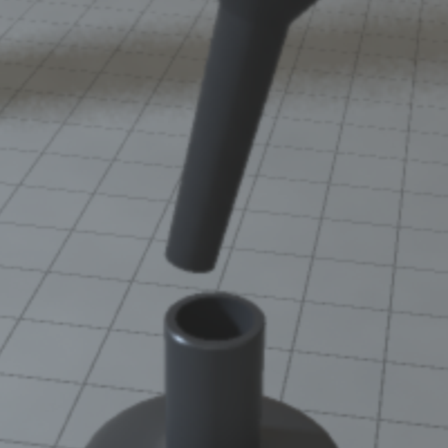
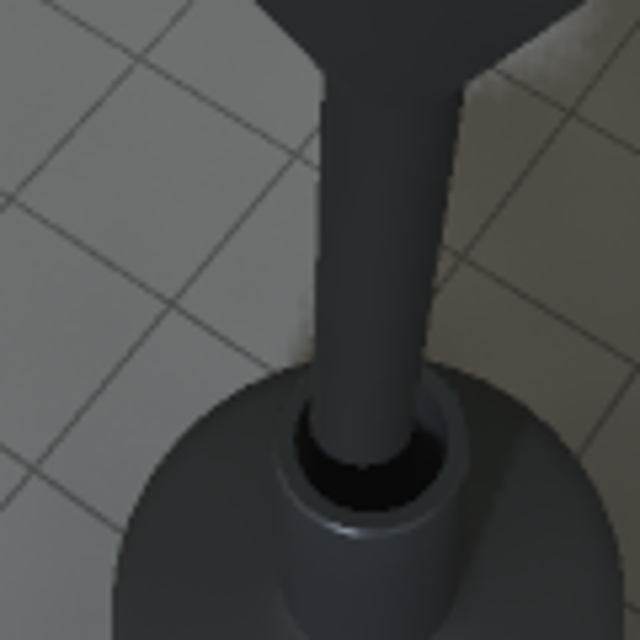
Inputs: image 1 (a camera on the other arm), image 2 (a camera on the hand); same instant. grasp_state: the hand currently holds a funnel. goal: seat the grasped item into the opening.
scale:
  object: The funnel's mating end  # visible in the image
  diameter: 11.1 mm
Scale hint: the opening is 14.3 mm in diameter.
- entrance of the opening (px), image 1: (215, 318)
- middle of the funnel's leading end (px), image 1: (190, 259)
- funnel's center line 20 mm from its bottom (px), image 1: (218, 153)
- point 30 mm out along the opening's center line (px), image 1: (217, 165)
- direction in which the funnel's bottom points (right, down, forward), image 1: [-0.28, 0.80, 0.53]
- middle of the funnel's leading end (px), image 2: (361, 422)
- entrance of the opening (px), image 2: (371, 438)
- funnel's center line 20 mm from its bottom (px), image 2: (376, 266)
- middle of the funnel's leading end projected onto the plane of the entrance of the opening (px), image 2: (361, 484)
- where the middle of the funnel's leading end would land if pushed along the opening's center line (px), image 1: (190, 320)
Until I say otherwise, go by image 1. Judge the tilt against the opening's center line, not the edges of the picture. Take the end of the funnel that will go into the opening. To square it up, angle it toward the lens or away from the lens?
Away from the lens
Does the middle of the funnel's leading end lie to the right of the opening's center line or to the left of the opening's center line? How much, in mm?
left, 4.4 mm
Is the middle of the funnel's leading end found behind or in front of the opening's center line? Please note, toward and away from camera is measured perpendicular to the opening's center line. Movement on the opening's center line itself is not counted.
in front
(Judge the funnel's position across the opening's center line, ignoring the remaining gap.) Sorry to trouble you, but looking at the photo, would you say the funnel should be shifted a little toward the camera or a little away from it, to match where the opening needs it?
away
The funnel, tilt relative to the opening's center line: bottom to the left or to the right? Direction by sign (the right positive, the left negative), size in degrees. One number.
-13.1
